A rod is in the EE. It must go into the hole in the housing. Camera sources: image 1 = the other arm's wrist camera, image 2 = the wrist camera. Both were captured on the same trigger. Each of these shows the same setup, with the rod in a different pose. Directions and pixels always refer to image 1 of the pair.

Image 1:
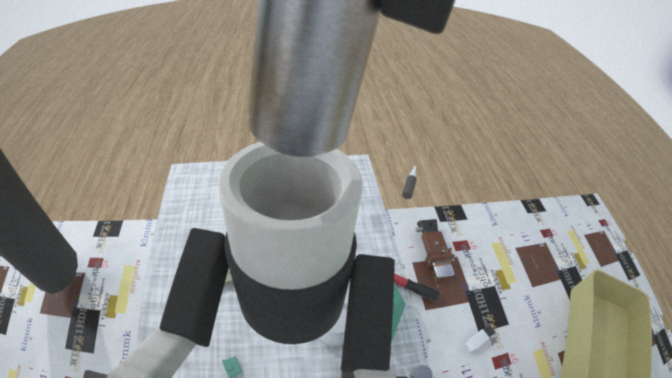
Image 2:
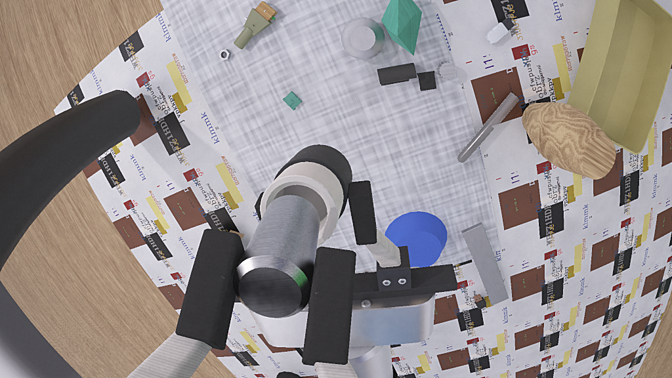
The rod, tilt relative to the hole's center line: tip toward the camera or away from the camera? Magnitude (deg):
away, 3 deg

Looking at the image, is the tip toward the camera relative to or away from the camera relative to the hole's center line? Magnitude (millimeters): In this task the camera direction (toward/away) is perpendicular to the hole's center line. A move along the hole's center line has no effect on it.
away, 2.0 mm

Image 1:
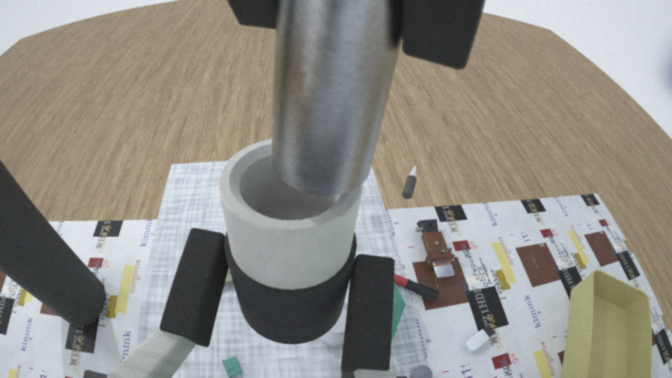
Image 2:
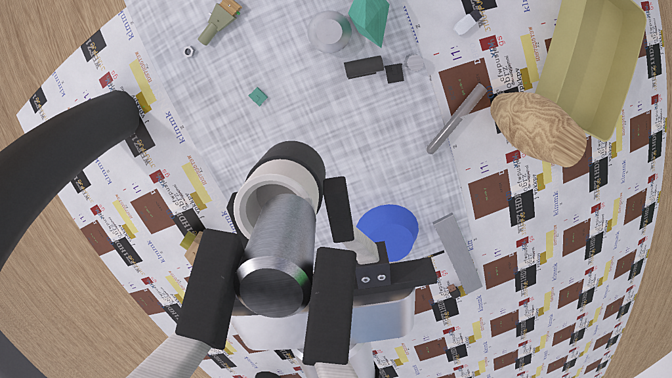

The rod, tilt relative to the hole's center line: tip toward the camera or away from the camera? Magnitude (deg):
away, 2 deg

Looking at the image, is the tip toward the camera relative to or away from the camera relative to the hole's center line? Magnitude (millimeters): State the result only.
toward, 1.3 mm

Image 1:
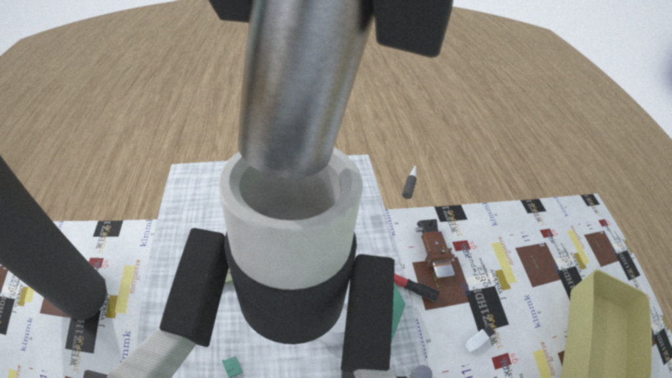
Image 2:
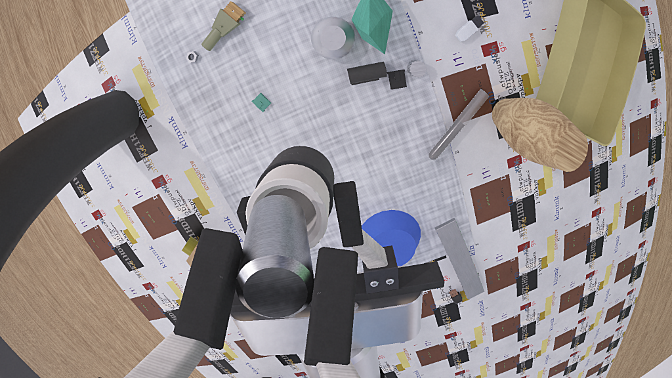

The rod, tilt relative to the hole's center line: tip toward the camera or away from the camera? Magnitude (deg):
away, 4 deg

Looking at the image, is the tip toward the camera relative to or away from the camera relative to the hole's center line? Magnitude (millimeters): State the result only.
away, 2.5 mm

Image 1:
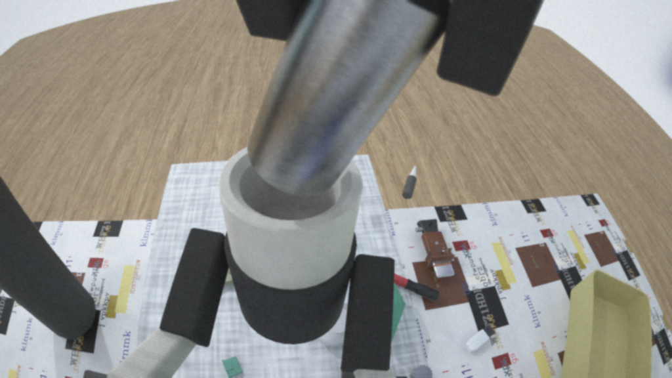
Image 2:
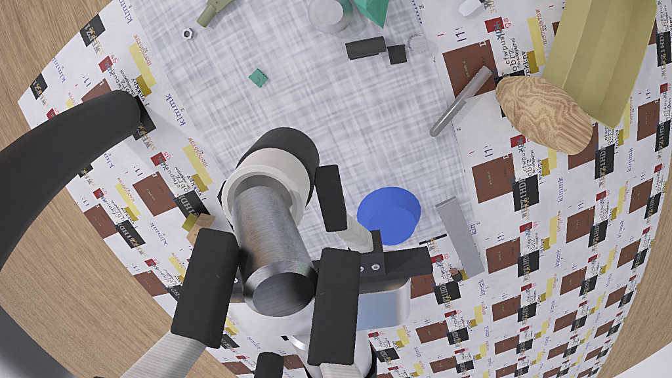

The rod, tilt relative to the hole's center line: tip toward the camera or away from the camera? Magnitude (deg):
away, 12 deg

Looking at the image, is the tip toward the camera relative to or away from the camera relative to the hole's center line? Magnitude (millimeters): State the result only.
away, 0.4 mm

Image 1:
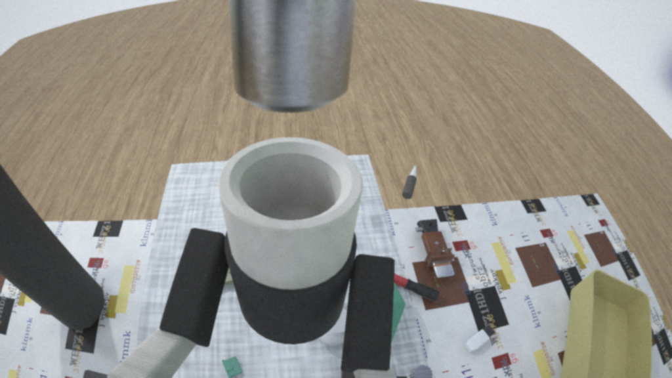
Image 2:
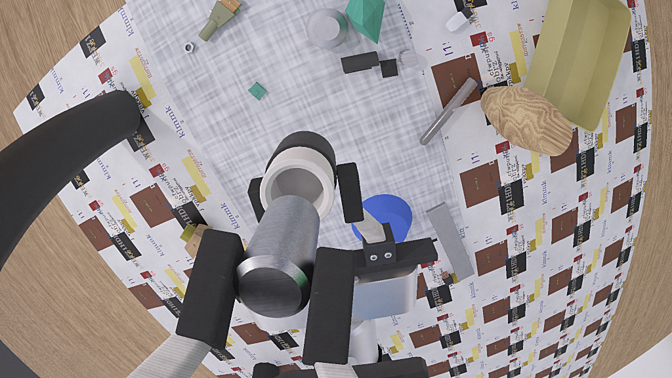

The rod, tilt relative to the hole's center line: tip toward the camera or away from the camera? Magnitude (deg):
toward, 2 deg

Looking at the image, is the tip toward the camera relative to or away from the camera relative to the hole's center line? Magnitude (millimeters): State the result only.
toward, 1.0 mm
